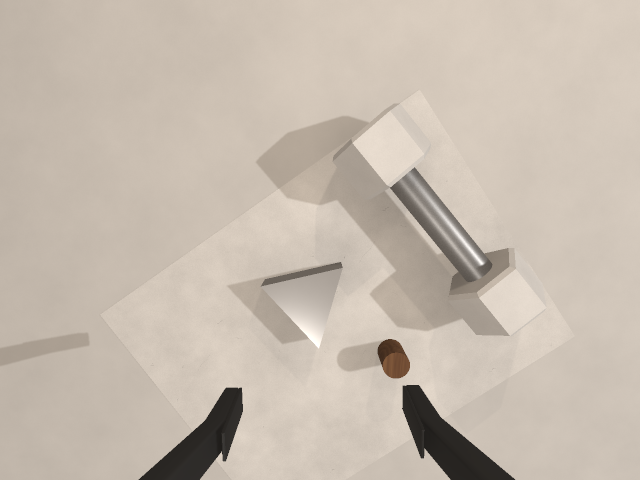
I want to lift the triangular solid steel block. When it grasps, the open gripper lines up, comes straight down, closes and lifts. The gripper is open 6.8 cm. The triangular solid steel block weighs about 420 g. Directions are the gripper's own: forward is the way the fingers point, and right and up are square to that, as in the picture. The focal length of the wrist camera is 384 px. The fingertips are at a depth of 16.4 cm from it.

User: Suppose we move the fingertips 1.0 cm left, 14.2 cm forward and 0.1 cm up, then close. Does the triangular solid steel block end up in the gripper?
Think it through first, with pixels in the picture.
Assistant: Open fingertips: (265, 301) and (350, 299)
Their height above the table: 3.2 cm
Way in: clear.
Between the pads: nothing. They close 0.7 cm short of it.
Answer: No.

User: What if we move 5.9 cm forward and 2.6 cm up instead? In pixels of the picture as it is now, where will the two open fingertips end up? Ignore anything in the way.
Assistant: (261, 299) and (380, 298)
